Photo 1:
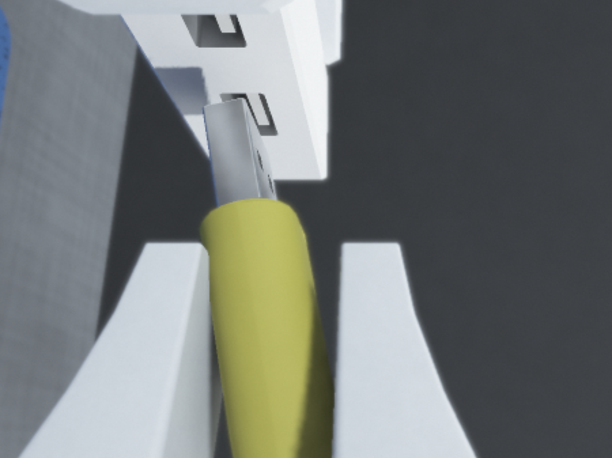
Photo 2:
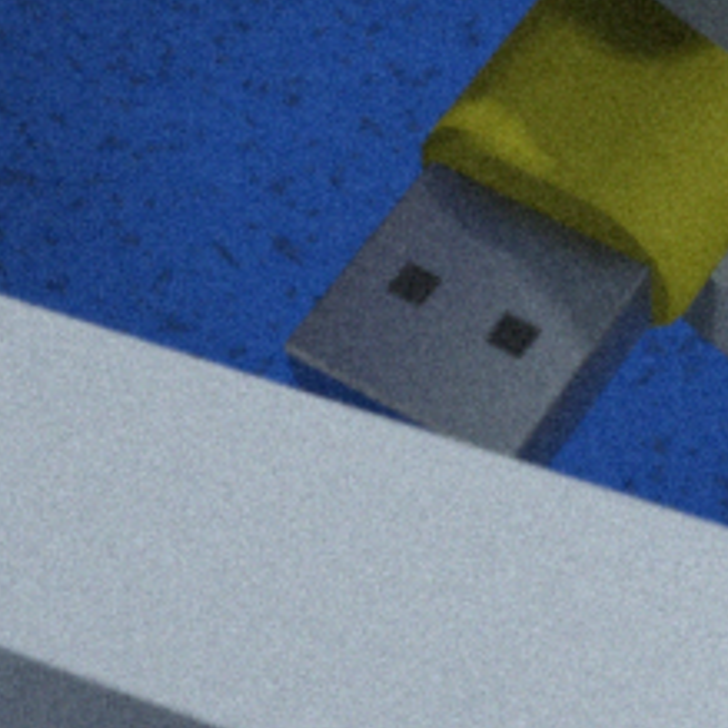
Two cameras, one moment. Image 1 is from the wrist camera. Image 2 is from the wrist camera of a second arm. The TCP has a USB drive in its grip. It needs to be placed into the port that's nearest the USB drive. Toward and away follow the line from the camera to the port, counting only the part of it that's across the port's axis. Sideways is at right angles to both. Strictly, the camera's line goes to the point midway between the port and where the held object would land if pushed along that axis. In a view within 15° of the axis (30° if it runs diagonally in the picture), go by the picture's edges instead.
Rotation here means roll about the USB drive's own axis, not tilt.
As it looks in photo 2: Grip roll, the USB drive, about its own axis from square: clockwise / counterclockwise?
Clockwise

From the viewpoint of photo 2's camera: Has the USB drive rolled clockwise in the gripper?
Yes

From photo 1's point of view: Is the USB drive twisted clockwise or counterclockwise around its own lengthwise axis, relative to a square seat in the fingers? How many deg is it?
Counterclockwise, 4°

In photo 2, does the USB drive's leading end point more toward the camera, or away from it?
Toward

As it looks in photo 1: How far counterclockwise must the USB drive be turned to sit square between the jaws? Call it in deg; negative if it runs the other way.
-4
